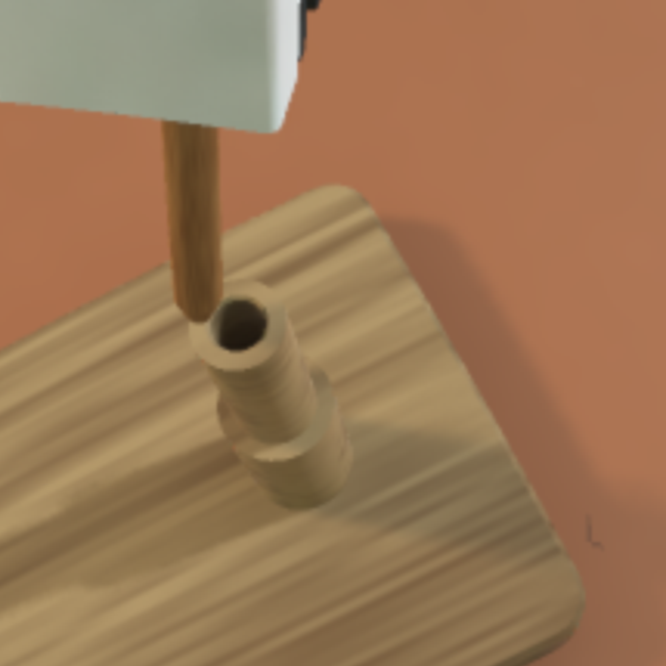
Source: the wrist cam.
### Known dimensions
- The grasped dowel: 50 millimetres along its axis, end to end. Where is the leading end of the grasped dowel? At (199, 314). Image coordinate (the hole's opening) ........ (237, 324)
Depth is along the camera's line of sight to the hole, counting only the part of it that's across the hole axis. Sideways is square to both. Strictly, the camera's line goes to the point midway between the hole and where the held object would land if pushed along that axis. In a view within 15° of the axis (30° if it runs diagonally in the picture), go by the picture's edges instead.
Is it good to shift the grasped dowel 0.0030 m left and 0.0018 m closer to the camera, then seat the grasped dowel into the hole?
Not yet. That move goes the wrong way. Tilt the grasped dowel's upper end 16° left and 12° closer to the camera, pivoting on its tip. Shift the grasped dowel 0.0030 m right and 0.0018 m closer to the camera. Then slide it straight in.
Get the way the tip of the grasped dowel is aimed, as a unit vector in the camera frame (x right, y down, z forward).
[0.01, 0.45, 0.89]
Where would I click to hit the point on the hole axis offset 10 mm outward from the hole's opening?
(217, 283)
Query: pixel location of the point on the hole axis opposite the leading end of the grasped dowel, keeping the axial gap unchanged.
(233, 315)
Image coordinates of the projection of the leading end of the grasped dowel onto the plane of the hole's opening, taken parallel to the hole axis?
(203, 323)
